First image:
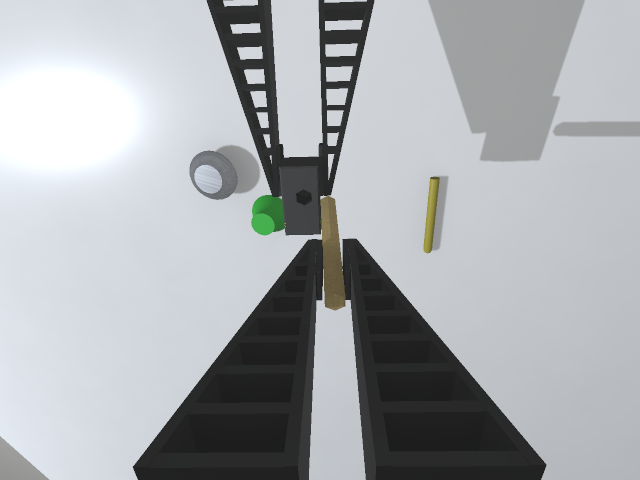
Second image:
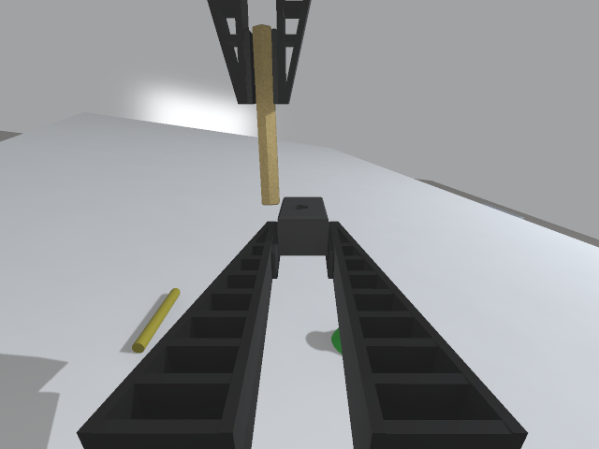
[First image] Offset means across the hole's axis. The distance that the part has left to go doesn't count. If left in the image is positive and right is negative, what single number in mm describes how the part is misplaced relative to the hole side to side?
-12.4 mm
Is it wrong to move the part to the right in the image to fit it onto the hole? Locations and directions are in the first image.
Yes
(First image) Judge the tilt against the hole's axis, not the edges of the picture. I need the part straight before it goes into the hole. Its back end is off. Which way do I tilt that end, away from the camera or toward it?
Toward the camera.
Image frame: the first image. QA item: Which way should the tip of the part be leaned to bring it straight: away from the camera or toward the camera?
The tip should be leaned 6° away from the camera.
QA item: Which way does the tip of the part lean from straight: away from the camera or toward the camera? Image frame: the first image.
The tip leans 6° toward the camera.
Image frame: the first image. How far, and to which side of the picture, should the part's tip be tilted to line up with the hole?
3° to the right
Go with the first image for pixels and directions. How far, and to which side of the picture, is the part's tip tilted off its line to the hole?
3° to the left
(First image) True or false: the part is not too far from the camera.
False
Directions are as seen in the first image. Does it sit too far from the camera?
Yes.
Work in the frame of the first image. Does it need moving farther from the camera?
No.
